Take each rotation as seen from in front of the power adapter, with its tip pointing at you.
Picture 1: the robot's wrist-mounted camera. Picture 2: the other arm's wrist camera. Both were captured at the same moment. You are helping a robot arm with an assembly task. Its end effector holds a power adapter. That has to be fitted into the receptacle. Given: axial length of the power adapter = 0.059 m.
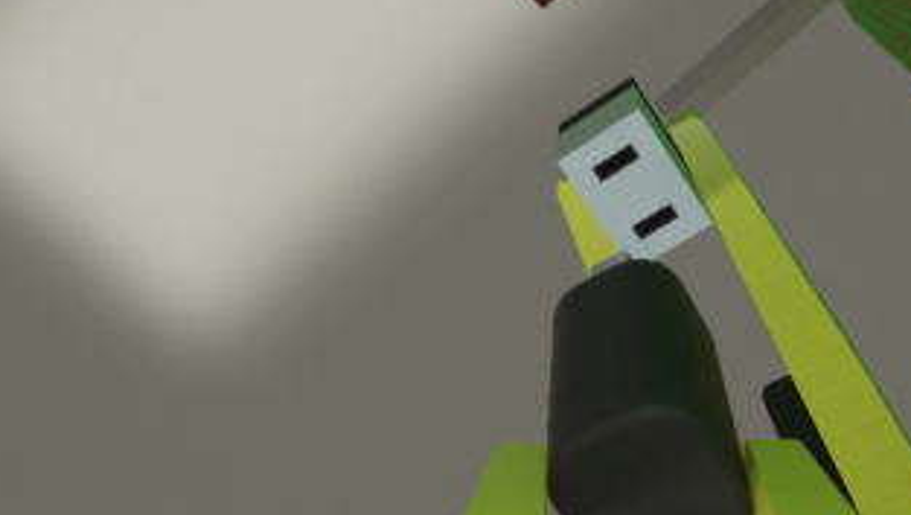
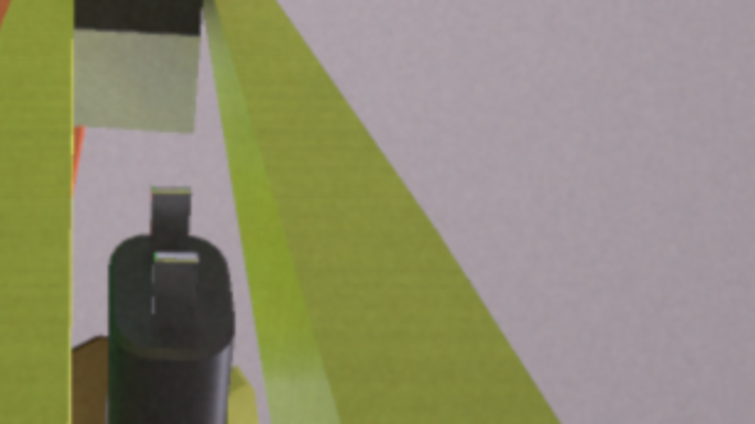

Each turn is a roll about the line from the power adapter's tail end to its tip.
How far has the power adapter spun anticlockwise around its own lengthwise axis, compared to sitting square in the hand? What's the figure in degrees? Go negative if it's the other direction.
-29
